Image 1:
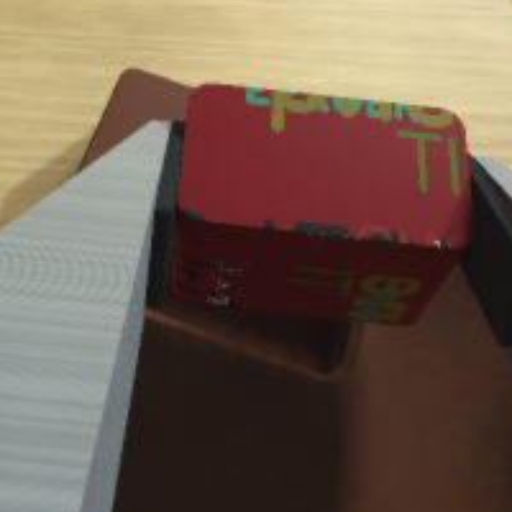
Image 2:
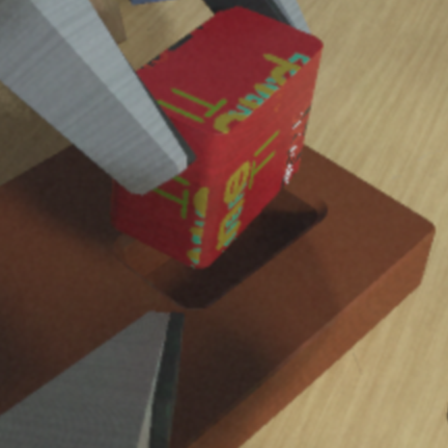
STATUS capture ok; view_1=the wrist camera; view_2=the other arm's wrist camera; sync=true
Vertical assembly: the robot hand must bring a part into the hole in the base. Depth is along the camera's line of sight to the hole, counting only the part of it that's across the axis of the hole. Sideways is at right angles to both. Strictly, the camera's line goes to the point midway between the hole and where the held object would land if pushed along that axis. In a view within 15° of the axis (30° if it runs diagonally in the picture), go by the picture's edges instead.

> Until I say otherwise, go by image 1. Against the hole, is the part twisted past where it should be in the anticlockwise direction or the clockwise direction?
anticlockwise
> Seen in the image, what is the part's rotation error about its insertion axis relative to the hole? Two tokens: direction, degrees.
anticlockwise 12
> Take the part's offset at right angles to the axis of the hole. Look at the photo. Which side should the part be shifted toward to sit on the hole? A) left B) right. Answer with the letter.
A
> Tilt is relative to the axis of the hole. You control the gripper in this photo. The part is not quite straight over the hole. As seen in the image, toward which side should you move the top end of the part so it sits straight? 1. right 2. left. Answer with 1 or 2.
1
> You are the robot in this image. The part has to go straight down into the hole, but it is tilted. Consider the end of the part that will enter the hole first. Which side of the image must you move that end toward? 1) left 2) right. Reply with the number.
1
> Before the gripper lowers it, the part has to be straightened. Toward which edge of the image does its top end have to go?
Right
